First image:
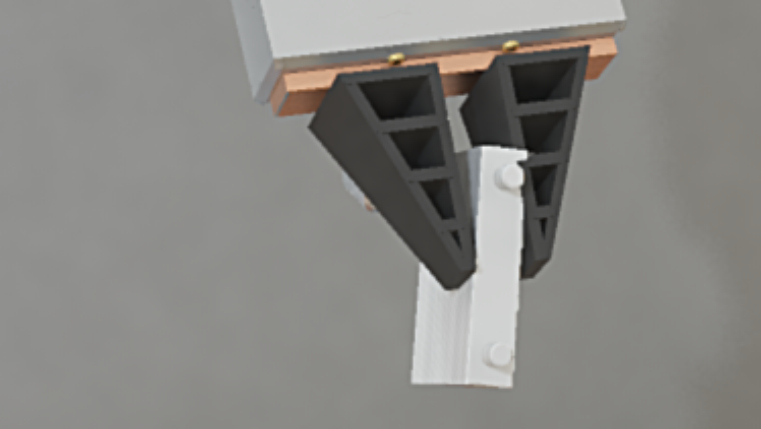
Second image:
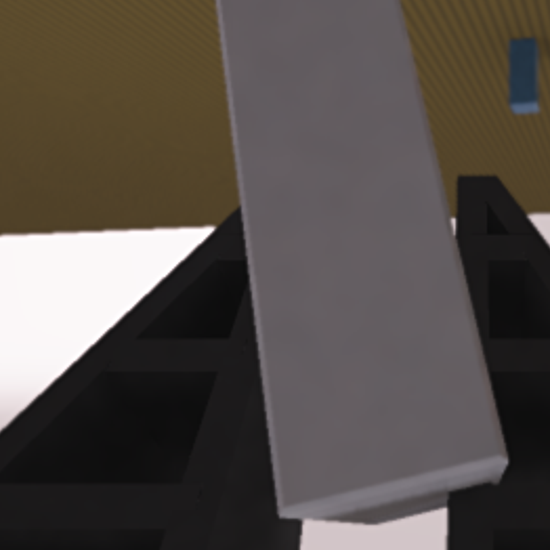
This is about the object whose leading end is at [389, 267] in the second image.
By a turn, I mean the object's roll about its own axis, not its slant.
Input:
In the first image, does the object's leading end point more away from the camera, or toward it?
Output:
toward

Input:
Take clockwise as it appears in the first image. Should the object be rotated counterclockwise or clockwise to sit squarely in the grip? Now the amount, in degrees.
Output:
counterclockwise, 13.0 degrees

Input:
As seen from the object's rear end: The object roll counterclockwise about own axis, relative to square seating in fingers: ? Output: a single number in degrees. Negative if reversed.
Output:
13.0
